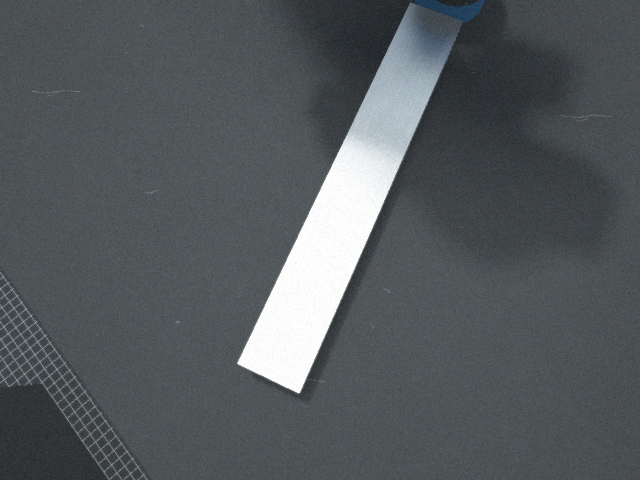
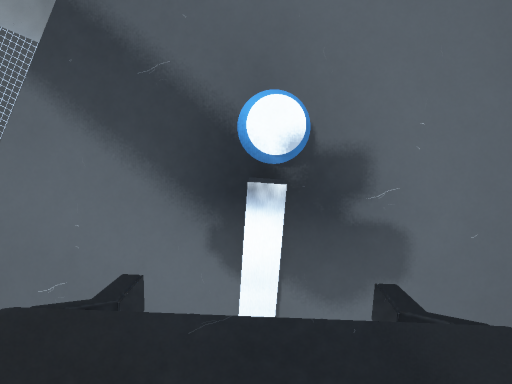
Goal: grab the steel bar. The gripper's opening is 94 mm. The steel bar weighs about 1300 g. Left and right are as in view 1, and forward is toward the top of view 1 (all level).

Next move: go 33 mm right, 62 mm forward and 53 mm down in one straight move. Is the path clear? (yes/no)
yes
